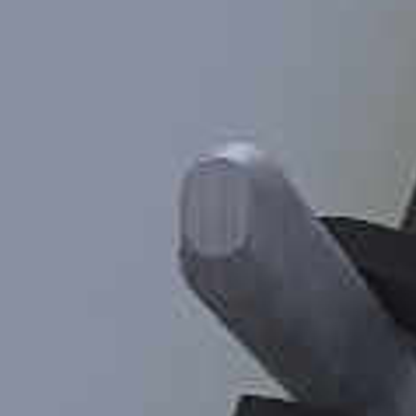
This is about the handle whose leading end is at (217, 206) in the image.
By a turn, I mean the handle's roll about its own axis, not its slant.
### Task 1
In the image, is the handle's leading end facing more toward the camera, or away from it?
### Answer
toward

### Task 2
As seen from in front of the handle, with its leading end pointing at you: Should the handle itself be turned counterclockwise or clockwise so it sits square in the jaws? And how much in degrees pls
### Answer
18.4° clockwise
